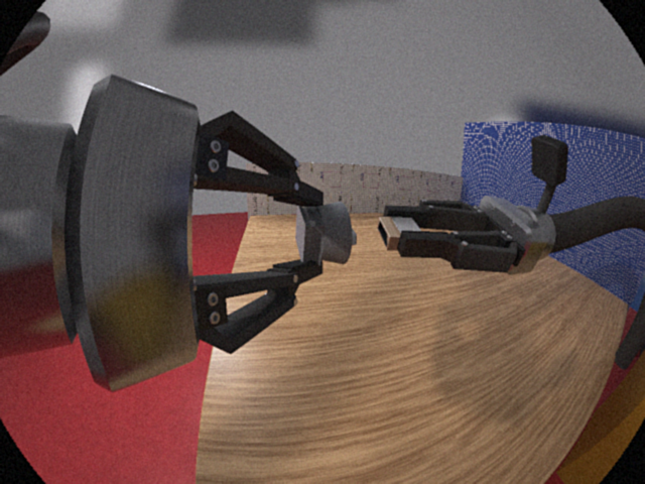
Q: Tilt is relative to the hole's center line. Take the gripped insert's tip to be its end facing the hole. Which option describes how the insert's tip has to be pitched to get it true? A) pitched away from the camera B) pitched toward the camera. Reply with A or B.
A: B
